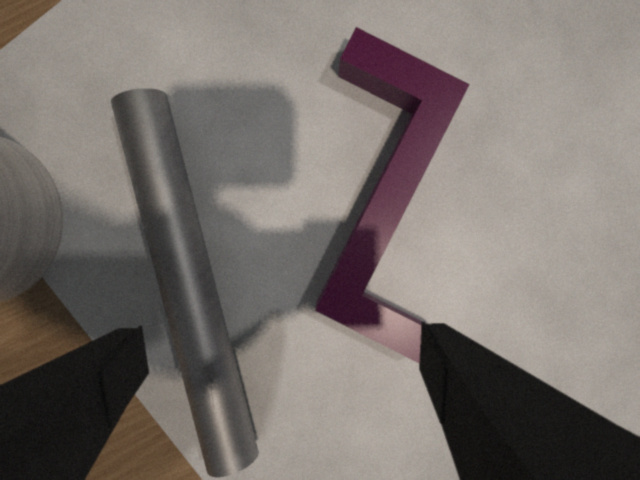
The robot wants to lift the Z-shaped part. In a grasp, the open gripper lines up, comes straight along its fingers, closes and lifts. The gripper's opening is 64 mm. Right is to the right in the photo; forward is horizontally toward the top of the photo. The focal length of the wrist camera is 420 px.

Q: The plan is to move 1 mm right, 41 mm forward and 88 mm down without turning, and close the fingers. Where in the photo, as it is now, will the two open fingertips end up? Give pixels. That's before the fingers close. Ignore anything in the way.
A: (231, 201) and (376, 198)

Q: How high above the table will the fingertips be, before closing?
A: 9 mm

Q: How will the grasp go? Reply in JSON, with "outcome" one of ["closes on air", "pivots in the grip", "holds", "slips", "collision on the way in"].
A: {"outcome": "collision on the way in"}
